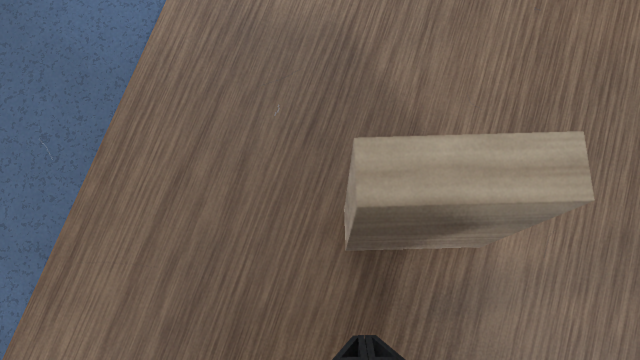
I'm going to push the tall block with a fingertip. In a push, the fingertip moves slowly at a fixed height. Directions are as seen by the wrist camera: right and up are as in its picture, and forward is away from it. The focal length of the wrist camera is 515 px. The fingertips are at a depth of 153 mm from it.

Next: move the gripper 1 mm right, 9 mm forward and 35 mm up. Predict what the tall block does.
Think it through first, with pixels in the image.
The push goes from (364, 345) to (364, 226).
In the image, it goes mostly up.
The center of mass is at (433, 206). Projected to the push's height, it's at (418, 221).
The push's line passes left of the center of mass.
Pushing up, left of the center of mass, turns it clockwise.
Answer: It slides, and turns clockwise by about 20° (seen from above).
